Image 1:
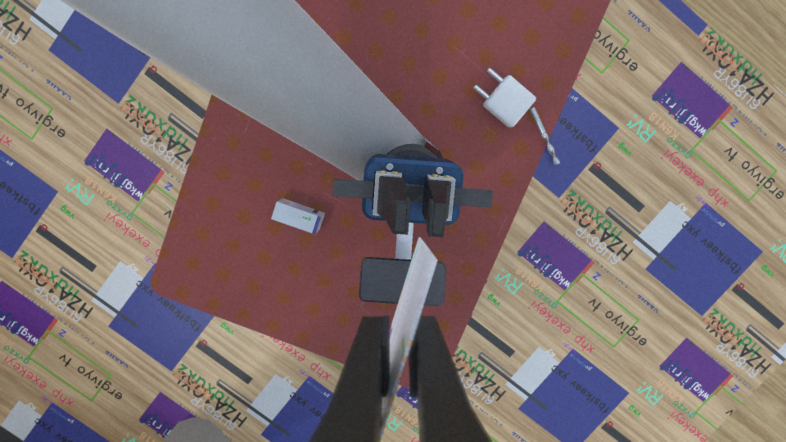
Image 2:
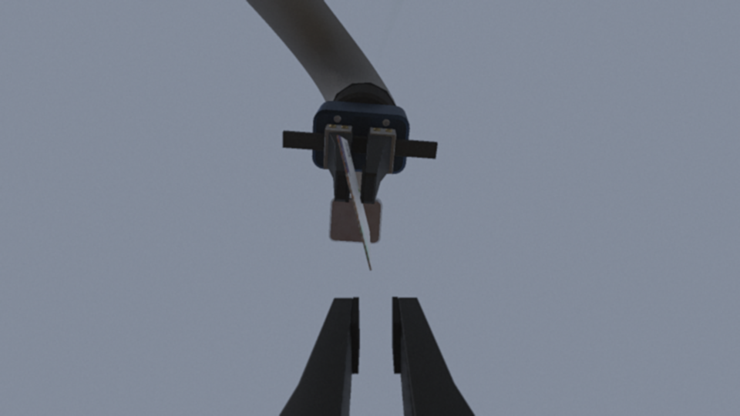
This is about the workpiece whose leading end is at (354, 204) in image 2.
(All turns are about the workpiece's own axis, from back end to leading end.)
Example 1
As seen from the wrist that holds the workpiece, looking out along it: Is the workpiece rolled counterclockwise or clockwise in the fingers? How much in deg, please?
Clockwise, 18°

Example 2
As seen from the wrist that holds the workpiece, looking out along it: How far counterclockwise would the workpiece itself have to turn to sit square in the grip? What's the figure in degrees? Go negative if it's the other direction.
18

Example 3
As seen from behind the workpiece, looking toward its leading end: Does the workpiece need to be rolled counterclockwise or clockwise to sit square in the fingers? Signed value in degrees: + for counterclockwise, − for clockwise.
18

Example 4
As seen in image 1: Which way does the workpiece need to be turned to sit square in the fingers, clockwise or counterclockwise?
Counterclockwise
